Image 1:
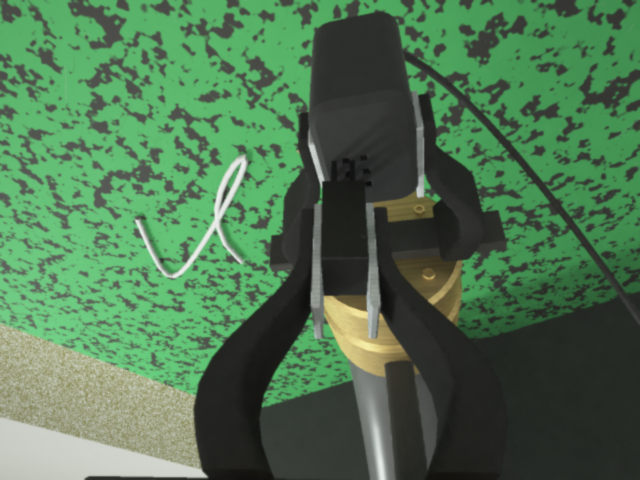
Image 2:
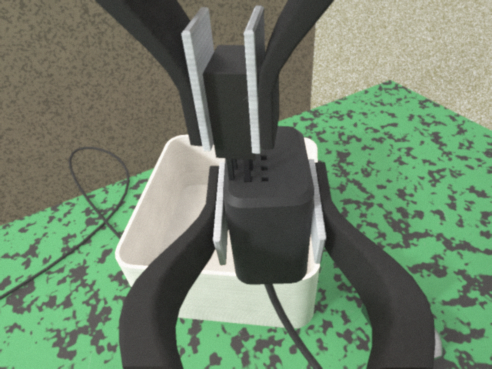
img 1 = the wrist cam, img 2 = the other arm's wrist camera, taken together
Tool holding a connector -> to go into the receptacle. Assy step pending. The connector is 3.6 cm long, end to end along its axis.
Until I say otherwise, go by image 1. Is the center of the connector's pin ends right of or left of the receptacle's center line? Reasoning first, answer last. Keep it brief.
Leading end at (343, 175), receptacle at (357, 173)
Gap along the axis ≈ 0.1 mm
Pushed straight in, it lands at (343, 175)
Its miss has a component of 14.6 px left
Scale that way ≈ 3.43 px/mm
Offset = 14.6 / 3.43 = 4.3 mm
Final answer: left

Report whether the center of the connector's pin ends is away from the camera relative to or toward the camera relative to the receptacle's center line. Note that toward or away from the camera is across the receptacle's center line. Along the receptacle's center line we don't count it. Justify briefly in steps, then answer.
Image 1: leading end at (343, 175), receptacle at (357, 173)
Image 2: leading end at (242, 168), receptacle at (256, 168)
Let g be the gap along the axis, d the offset away from image 1's camera, and s the offset to the right in image 1
s ≈ -4.2 mm
In image 1 it looks 0.5 mm out along the axis: 0.68 g + 0.73 d + 0.02 s = 0.5
In image 2 it looks 0.2 mm out along the axis: 0.76 g - 0.65 d - 0.1 s = 0.2
Solving: g = 0.2 mm, d = 0.6 mm
Final answer: away

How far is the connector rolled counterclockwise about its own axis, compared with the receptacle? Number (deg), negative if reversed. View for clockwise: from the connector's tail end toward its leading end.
-9
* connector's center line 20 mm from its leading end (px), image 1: (344, 227)
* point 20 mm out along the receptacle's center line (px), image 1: (360, 225)
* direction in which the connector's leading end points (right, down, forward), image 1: [0.03, -0.78, 0.63]
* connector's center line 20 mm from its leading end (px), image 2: (237, 114)
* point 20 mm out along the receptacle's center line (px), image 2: (252, 113)
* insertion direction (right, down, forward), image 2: [0.07, 0.72, 0.68]
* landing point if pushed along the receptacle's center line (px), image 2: (242, 168)
